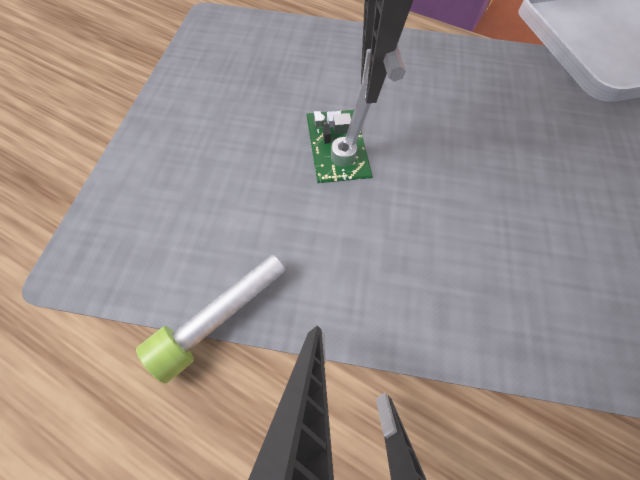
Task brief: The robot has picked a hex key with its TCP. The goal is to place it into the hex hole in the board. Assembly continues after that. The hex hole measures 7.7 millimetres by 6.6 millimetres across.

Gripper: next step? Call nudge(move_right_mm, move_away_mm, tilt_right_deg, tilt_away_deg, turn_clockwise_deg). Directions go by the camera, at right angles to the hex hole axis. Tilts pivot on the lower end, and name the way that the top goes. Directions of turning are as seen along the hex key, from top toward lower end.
nudge(-3.1, -2.5, -8, -1, -1)
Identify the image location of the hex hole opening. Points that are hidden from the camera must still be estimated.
(344,146)
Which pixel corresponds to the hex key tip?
(350,141)
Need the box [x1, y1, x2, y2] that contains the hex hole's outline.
[338, 141, 350, 150]
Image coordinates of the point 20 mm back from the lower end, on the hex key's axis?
(359,116)
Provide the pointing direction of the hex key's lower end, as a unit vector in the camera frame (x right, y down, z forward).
[-0.16, 0.44, 0.88]
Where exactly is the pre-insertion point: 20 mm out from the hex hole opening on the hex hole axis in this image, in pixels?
(347,120)
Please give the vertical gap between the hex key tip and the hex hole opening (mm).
1.7
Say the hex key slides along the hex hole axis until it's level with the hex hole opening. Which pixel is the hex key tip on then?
(350,143)
